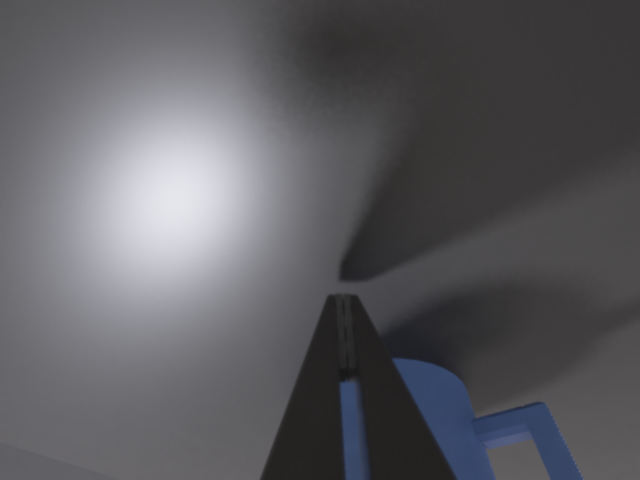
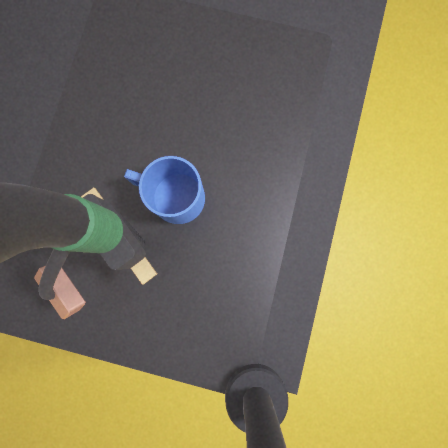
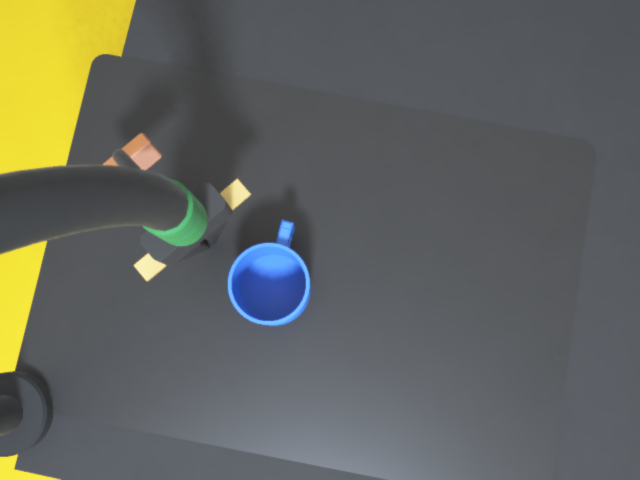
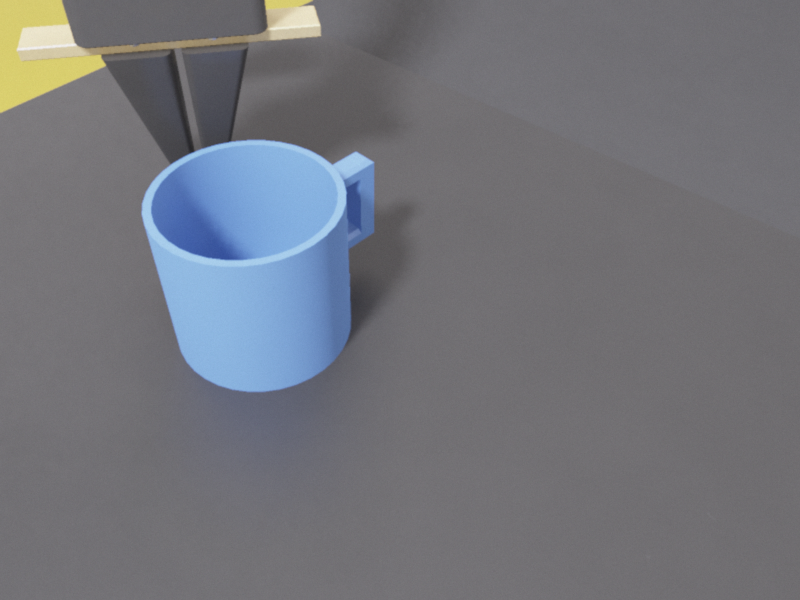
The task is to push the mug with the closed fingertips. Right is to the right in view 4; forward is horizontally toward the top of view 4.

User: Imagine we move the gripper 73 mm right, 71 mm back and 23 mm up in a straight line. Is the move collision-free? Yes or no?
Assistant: No
